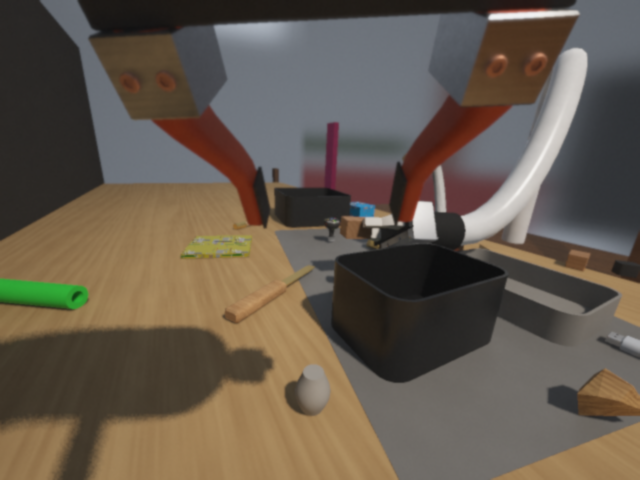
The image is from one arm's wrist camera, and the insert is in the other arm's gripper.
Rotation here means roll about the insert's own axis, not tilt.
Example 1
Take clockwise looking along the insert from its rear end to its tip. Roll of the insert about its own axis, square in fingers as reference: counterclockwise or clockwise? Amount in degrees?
counterclockwise, 31 degrees
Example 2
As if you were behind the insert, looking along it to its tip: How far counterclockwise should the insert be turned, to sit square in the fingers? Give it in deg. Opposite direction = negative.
-31
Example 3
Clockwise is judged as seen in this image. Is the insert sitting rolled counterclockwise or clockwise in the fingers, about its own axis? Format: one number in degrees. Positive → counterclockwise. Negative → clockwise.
-31
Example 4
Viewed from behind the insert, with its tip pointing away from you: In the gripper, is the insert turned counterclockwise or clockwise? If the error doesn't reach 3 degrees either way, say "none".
counterclockwise
